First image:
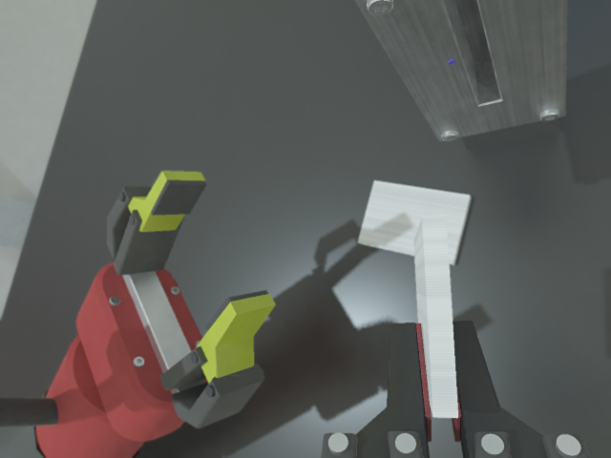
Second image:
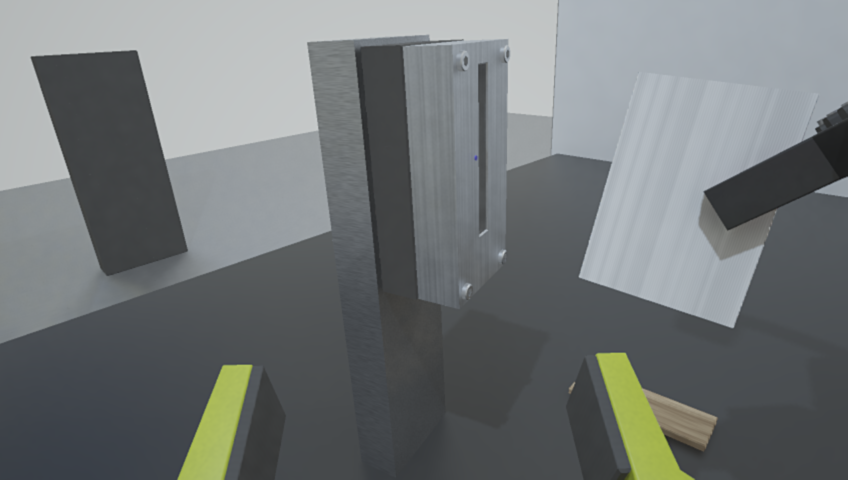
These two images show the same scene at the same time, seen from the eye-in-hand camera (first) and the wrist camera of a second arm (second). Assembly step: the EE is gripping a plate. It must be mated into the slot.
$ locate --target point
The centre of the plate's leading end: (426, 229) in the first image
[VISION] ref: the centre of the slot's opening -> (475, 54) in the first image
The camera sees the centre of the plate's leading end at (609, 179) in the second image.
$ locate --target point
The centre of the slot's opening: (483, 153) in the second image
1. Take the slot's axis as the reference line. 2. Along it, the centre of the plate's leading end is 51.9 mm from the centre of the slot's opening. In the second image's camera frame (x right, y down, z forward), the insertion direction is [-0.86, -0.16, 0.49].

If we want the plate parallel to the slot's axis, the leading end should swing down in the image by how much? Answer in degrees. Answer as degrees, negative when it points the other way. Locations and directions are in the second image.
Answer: +7
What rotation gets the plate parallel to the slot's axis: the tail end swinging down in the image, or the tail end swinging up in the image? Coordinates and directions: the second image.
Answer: up
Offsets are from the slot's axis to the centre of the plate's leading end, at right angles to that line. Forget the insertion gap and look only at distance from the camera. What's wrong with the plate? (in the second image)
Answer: Too close to the camera.
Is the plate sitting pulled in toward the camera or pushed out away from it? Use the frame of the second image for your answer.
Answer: Pulled in toward the camera, 18 mm.
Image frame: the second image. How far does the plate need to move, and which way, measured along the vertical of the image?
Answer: 5 mm toward the top
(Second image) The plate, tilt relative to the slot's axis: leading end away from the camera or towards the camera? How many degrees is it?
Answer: 1° away
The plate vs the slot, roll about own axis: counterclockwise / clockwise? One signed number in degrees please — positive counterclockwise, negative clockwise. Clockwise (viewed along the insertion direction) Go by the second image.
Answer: -16
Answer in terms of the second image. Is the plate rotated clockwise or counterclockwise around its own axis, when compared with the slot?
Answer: clockwise
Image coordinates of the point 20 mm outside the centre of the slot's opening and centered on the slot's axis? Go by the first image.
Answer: (482, 115)
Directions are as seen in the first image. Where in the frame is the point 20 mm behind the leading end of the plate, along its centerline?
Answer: (430, 298)
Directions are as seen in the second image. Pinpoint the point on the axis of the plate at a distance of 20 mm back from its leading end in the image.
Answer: (677, 194)
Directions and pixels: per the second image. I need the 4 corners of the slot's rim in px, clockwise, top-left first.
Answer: (478, 65), (487, 63), (487, 229), (479, 235)
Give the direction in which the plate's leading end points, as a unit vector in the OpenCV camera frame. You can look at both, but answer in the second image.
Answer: [-0.83, -0.29, 0.48]
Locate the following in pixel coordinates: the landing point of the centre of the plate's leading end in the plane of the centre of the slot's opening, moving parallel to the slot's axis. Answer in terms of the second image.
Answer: (461, 165)
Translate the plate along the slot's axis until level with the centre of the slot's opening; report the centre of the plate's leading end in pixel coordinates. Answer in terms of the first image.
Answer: (413, 71)
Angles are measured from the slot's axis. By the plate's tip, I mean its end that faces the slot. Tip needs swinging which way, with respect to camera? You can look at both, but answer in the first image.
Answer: Away from the camera.
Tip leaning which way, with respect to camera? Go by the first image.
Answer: Toward the camera.
